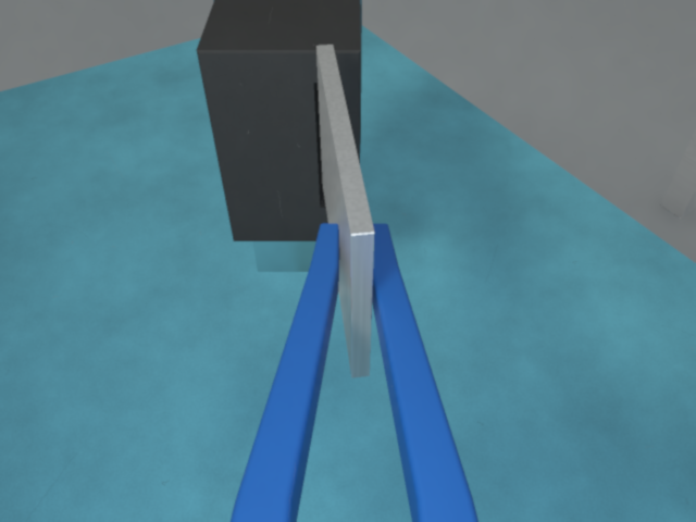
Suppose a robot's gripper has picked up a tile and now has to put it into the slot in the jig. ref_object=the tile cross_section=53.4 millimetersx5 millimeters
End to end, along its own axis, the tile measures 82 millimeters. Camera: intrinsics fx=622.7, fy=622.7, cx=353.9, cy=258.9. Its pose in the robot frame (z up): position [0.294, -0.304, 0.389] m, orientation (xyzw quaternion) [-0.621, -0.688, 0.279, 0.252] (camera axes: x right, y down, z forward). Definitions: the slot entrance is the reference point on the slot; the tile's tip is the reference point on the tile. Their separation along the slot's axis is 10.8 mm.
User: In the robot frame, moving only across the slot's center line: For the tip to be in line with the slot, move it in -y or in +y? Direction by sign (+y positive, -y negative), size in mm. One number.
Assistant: -1
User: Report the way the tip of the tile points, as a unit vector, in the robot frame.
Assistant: [-0.97, -0.23, 0.00]
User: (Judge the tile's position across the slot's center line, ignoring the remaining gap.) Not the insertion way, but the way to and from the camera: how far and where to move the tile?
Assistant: 20 mm farther from the camera
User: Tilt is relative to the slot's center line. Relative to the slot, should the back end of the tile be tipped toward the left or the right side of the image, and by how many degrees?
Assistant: Toward the left side, 7 degrees
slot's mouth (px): [326, 150]
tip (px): [327, 121]
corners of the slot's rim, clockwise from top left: [313, 82], [333, 82], [336, 207], [320, 207]
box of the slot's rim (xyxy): [313, 82, 336, 207]
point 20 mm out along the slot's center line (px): [324, 185]
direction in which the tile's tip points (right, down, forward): [-0.13, -0.71, 0.69]
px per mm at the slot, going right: 2.7
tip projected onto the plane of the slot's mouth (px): [328, 103]
